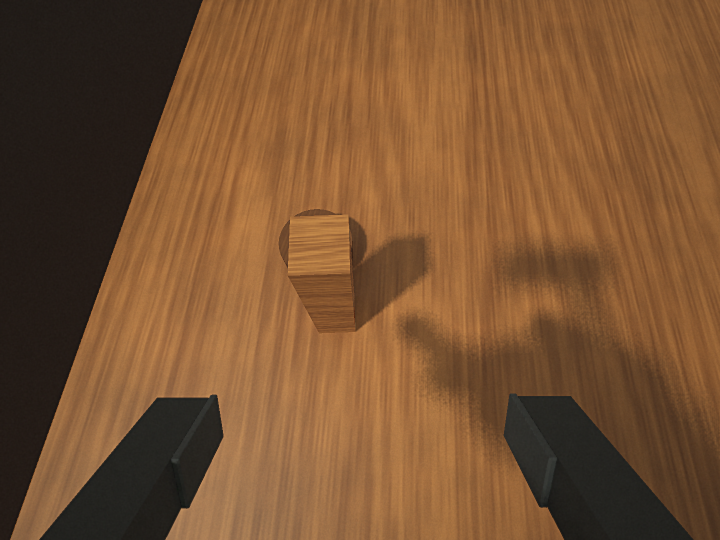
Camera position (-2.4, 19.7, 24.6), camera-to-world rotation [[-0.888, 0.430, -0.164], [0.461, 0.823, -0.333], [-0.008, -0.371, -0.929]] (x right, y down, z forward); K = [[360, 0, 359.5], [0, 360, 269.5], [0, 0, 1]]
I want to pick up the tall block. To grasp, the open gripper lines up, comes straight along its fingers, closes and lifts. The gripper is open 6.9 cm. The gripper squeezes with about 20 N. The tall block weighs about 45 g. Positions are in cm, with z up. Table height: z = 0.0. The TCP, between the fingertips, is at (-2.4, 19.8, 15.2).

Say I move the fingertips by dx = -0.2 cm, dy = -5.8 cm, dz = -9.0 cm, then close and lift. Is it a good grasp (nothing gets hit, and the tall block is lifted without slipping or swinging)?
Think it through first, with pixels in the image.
Open fingertips: (251, 307) and (381, 307)
Their height above the table: 6.2 cm
Way in: clear.
The fingers overlap it by 0.8 cm from their tips.
Width at the pads: 2.5 cm
Once gripped, the pads press on it about 5° from head-on.
Weight: about 45 g
Center of mass: (330, 287)
The pads can hold that.
Answer: Yes.

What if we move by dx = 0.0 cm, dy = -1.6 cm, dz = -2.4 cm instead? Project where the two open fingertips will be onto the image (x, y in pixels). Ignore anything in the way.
(232, 368) and (448, 367)

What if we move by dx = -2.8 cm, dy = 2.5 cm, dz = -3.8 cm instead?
(368, 445) and (577, 444)

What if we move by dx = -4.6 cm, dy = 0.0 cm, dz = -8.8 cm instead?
(376, 367) and (517, 367)

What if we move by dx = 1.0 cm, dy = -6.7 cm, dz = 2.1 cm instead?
(62, 177) and (341, 175)

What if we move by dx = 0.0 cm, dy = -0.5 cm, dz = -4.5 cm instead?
(261, 401) and (451, 400)

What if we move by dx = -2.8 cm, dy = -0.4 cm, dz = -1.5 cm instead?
(324, 357) and (556, 356)

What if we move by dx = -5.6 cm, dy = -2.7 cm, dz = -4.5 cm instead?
(368, 284) and (537, 283)
